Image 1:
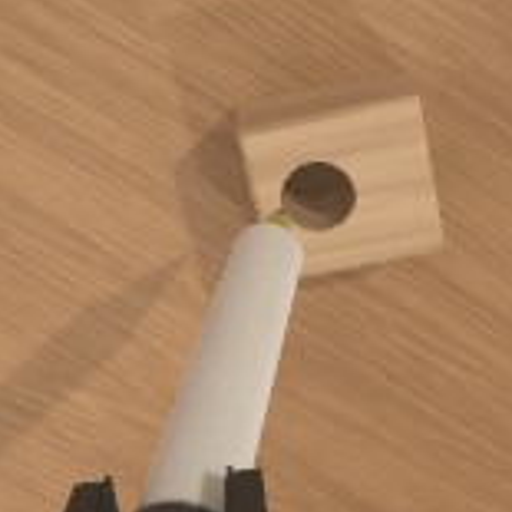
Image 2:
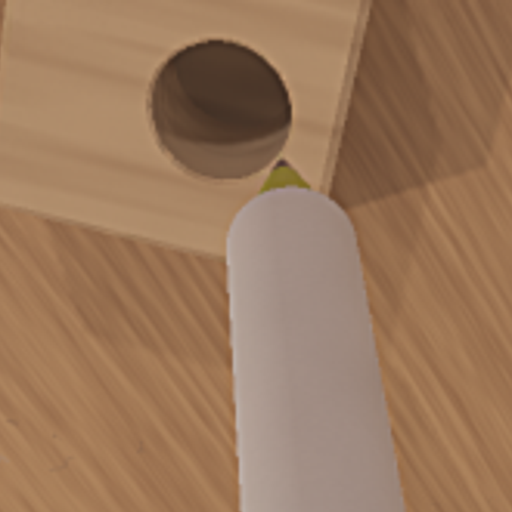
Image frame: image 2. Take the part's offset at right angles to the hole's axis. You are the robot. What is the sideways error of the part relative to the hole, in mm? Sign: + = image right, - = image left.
+9.2 mm
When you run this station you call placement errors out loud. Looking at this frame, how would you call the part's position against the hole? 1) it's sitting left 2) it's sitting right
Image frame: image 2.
2
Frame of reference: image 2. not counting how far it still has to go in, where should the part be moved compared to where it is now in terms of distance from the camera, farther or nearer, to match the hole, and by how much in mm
nearer, 0.9 mm
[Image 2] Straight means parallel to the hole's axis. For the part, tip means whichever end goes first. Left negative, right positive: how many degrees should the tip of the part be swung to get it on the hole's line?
8°
